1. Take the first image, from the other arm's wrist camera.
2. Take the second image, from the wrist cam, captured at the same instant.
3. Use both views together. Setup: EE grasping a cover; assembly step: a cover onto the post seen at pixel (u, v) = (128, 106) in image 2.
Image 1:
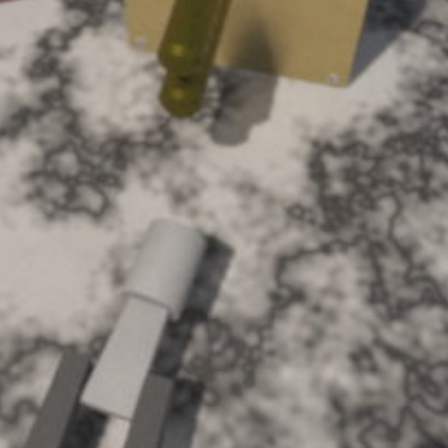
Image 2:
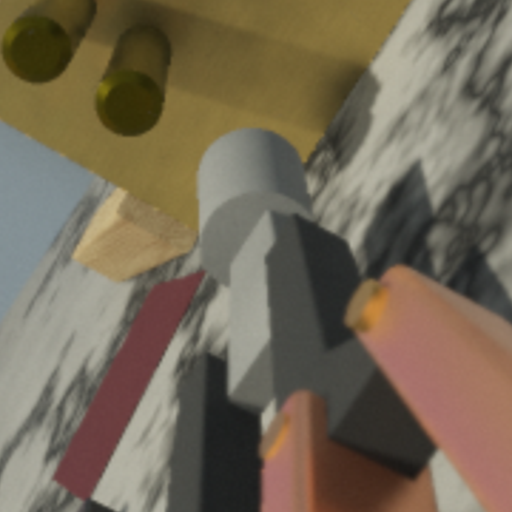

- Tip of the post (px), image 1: (177, 108)
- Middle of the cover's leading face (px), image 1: (178, 233)
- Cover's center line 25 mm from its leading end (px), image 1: (147, 309)
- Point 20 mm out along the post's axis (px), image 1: (161, 163)
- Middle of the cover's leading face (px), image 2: (251, 175)
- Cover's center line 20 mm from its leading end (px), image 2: (257, 232)
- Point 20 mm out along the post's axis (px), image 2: (121, 132)
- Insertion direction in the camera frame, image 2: [-0.04, -0.29, 0.96]
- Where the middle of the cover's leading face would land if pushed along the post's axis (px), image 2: (245, 131)
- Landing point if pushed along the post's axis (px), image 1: (200, 153)
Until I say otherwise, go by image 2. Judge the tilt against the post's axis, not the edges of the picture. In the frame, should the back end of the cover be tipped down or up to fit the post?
up
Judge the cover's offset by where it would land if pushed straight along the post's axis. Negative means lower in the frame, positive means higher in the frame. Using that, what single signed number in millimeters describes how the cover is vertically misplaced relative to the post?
-5.4 mm
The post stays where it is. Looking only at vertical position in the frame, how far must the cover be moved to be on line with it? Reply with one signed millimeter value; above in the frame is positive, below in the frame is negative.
+5.4 mm
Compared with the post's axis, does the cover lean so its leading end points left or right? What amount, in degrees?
Left, 1 degree
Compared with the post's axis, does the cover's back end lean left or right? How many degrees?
Right, 1 degree
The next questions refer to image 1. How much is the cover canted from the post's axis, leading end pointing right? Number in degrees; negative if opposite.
6
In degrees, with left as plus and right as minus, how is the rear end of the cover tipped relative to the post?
+6°
